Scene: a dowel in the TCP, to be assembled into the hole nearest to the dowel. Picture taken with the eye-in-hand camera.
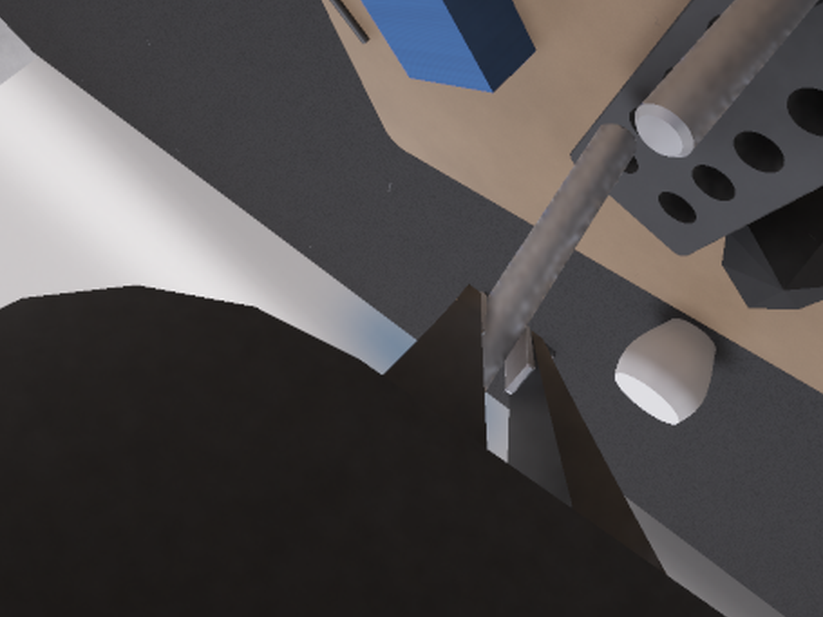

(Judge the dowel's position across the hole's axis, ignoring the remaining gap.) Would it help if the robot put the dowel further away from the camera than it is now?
Yes
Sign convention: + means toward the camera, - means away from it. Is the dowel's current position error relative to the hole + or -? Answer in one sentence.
The error is +.
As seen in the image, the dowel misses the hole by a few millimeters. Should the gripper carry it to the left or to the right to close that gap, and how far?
To the right, 3.8 mm
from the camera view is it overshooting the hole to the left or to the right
to the left
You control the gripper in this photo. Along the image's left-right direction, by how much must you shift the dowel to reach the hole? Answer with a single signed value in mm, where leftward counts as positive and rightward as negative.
-3.8 mm
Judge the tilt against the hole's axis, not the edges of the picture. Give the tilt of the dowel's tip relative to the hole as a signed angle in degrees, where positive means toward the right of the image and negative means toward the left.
-8°
